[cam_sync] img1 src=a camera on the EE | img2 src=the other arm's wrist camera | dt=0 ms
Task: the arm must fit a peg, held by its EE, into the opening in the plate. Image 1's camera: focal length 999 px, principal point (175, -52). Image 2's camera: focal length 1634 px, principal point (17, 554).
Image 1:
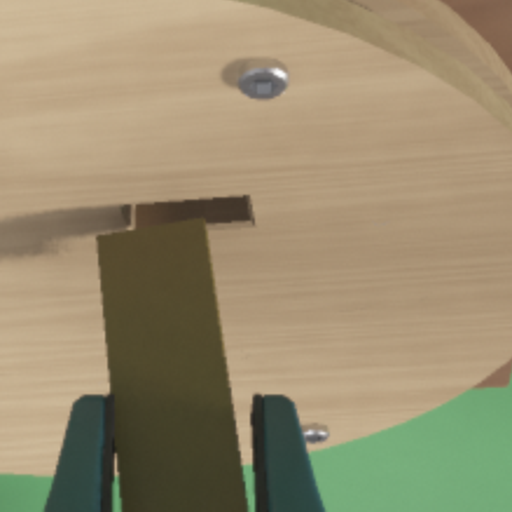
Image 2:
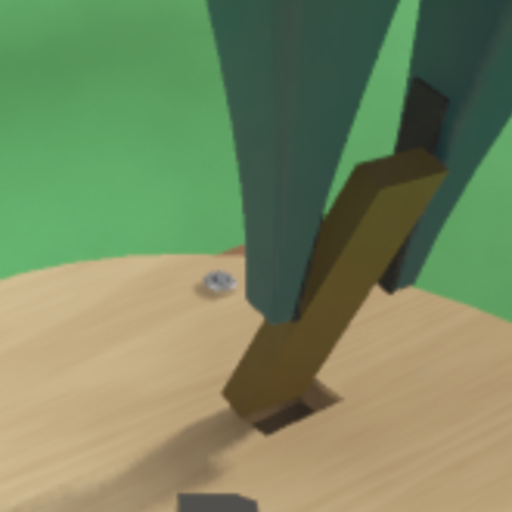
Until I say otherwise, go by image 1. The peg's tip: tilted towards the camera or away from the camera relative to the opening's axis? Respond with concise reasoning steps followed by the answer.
If it were straight, the peg would be seen about 61° from end-on
It's seen about 74° from end-on
Its rear end leans 74 - 61 = 13° away from the camera, so its tip points towards the camera
=> Towards

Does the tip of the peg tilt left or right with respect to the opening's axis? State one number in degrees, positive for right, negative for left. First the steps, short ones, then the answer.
Tip at (152, 231)
20 mm back along its center line: (179, 454)
If it were straight, that would be at (148, 445)
The difference has a component of 30.5 px right
At about 11.44 px/mm, that's 30.5 / 11.44 = 2.7 mm
Its rear end leans asin(2.7 / 20) = 8° that way, so its tip points left
=> -8

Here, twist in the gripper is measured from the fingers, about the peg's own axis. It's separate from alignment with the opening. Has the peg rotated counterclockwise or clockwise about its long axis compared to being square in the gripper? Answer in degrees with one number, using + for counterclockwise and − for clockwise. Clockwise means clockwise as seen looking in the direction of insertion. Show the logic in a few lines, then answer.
Across its tip, its midline runs from (99, 240) to (205, 222)
Square in the fingers, that would run from (98, 239) to (205, 224)
So it's rolled about 7° counterclockwise
=> 7

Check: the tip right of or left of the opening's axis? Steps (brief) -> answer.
Tip at (152, 231), opening at (188, 216)
Gap along the axis ≈ 2.1 mm
Pushed straight in, it lands at (152, 213)
Its miss has a component of 36.1 px left
Scale that way ≈ 9.86 px/mm
Offset = 36.1 / 9.86 = 3.7 mm
=> Left
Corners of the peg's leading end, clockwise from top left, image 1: (95, 235), (203, 217), (206, 228), (103, 245)
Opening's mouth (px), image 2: (287, 404)
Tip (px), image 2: (262, 394)
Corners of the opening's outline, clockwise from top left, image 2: (234, 408), (307, 375), (339, 399), (266, 433)
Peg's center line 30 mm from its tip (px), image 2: (383, 199)
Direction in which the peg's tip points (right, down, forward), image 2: [-0.30, 0.60, 0.74]
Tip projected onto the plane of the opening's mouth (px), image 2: (259, 408)
